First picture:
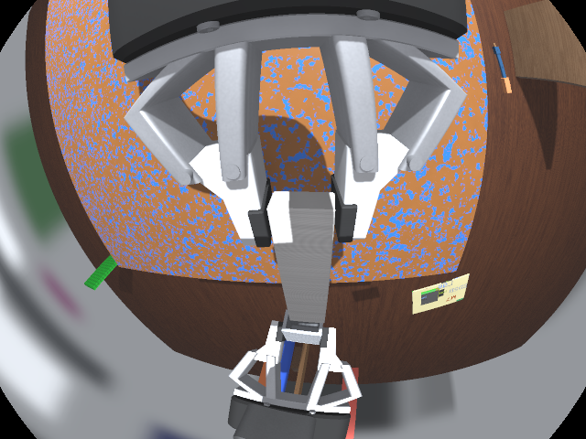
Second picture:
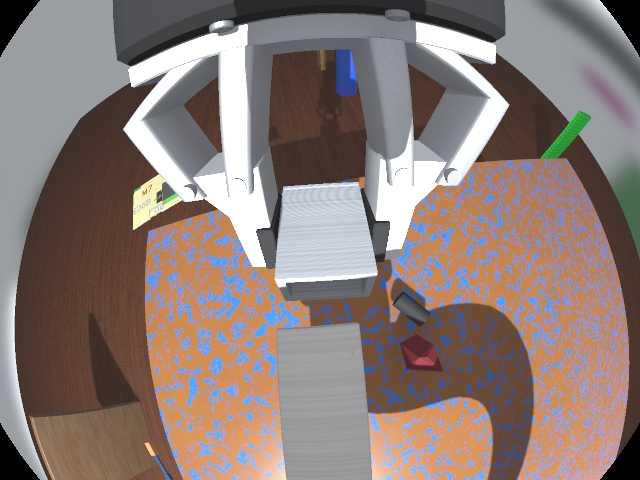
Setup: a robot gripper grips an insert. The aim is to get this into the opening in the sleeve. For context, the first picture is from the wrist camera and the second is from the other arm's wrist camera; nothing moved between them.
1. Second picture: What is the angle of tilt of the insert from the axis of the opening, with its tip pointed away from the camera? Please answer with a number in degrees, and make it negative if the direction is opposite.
-6
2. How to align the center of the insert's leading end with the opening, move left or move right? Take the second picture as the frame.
right
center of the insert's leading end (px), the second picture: [318, 328]
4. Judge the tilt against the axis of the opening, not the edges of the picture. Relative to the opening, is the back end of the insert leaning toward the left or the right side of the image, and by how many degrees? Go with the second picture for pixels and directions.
Toward the right side, 2 degrees
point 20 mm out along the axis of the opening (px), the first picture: [302, 314]
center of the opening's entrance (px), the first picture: [303, 322]
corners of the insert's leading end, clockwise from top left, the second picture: [278, 327], [356, 322], [354, 327], [286, 332]
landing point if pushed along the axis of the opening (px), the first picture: [308, 319]
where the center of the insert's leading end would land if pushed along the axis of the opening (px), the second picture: [317, 293]
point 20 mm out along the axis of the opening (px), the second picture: [330, 354]
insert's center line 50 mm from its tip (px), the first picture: [305, 272]
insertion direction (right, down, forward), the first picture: [0.07, 0.69, 0.72]
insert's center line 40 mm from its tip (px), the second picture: [328, 453]
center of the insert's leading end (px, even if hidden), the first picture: [307, 314]
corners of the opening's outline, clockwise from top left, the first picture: [288, 313], [320, 316], [318, 332], [285, 328]
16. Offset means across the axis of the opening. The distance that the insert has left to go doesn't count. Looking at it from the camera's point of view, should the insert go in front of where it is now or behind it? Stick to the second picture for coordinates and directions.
front
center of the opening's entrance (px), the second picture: [326, 289]
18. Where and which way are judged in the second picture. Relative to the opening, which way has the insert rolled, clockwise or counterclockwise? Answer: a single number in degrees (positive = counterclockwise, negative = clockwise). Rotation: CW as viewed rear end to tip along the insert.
+2
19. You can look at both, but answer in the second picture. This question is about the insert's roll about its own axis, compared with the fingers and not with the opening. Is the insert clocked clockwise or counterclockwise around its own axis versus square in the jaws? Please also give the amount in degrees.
clockwise, 8°
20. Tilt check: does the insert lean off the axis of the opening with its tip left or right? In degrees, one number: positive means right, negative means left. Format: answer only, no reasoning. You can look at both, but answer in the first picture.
0
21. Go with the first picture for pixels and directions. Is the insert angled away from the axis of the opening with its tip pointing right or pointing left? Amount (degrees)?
0°
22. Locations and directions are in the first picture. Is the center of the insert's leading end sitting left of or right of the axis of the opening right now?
right
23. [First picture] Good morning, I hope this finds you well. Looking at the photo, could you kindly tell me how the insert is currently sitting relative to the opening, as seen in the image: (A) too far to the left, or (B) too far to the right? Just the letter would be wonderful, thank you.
B
